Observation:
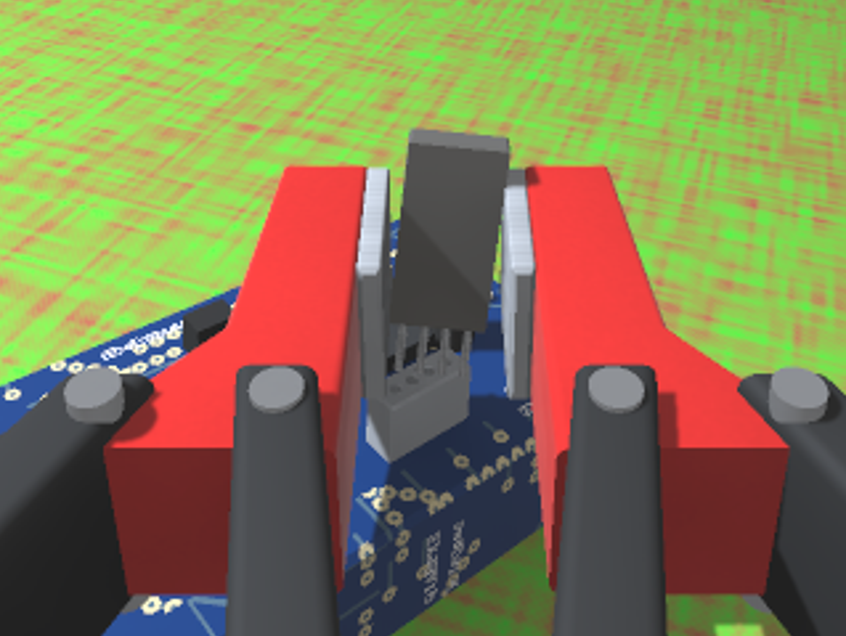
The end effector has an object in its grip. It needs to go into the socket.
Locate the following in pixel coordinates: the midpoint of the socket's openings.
(420, 375)
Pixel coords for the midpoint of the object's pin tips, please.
(430, 371)
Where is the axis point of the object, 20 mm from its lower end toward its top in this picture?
(449, 221)
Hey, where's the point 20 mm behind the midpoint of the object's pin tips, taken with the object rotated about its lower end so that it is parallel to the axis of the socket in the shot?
(439, 227)
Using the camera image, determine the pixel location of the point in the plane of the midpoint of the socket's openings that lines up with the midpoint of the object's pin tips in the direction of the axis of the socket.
(429, 382)
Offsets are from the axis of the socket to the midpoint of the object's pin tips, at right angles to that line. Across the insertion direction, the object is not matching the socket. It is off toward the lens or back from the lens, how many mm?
Toward the lens, 1 mm.
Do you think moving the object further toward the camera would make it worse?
Yes
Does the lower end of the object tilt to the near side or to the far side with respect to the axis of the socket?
near side
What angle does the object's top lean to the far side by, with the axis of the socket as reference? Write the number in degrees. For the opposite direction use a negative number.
4
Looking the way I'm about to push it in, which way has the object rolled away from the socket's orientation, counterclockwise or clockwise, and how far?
Clockwise, 41°.
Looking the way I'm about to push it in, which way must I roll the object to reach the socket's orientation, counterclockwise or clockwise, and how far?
Counterclockwise, 41°.
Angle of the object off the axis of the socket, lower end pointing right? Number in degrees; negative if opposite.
-3
